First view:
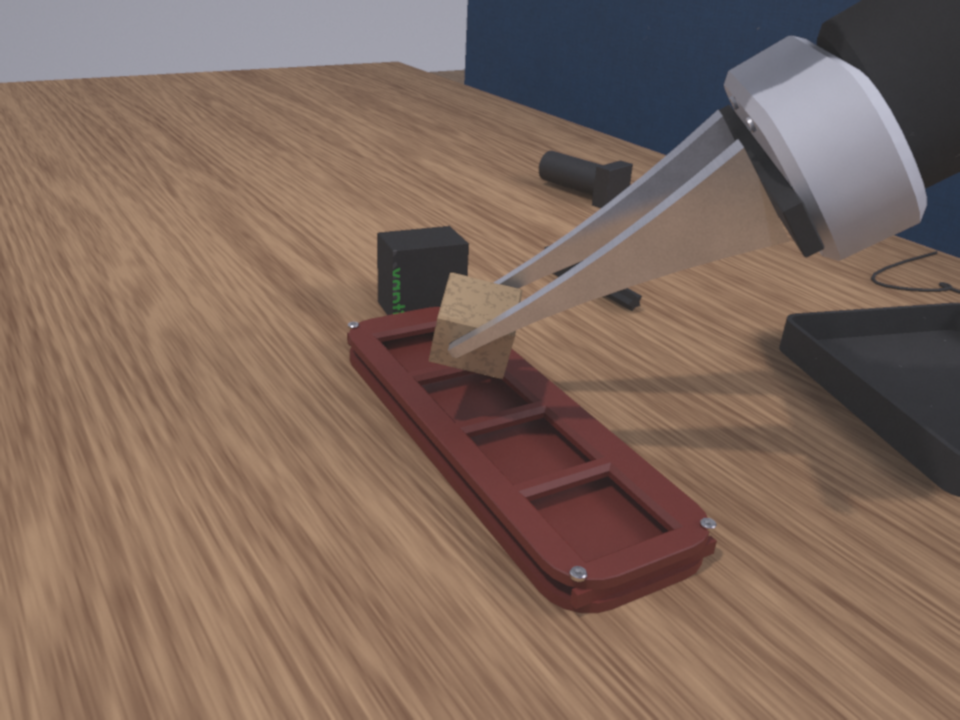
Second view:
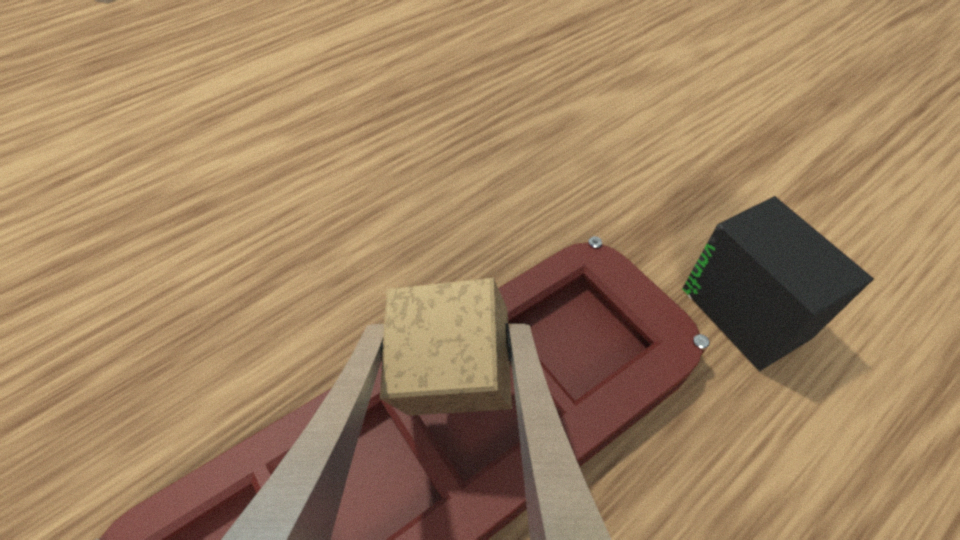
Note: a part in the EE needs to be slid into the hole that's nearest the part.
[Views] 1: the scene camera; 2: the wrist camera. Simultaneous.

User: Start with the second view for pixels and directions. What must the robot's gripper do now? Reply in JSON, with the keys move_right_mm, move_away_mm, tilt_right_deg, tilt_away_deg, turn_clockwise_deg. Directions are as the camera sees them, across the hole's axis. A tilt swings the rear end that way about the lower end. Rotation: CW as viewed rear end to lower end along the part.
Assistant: {"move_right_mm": 5.4, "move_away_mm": -2.4, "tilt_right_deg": 12, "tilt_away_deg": 10, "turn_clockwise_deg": -35}

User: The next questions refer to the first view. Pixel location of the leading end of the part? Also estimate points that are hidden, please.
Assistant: (470, 347)

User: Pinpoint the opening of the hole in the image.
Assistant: (475, 388)

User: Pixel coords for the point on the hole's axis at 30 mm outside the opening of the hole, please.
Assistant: (478, 324)

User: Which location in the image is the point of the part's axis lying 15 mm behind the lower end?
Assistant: (477, 319)

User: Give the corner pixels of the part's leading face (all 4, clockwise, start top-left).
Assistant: (442, 318), (507, 334), (500, 378), (430, 361)

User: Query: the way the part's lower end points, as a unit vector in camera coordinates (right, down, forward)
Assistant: [-0.19, 0.73, 0.66]

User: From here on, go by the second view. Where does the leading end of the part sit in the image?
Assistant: (459, 361)

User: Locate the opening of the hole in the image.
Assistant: (478, 398)

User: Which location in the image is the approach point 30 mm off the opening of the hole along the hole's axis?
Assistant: (478, 355)

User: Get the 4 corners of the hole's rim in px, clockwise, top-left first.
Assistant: (400, 385), (490, 329), (558, 411), (463, 480)

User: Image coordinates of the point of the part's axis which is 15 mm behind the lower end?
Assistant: (446, 345)

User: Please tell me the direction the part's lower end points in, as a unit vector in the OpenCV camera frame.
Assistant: [0.21, 0.43, 0.88]

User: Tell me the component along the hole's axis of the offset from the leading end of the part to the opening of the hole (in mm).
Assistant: 22

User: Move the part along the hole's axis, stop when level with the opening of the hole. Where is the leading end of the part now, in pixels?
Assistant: (461, 391)

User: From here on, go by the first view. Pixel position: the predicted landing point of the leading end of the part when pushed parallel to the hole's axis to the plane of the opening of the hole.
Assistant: (468, 394)

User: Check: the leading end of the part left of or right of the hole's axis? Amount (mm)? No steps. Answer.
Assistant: 3 mm left
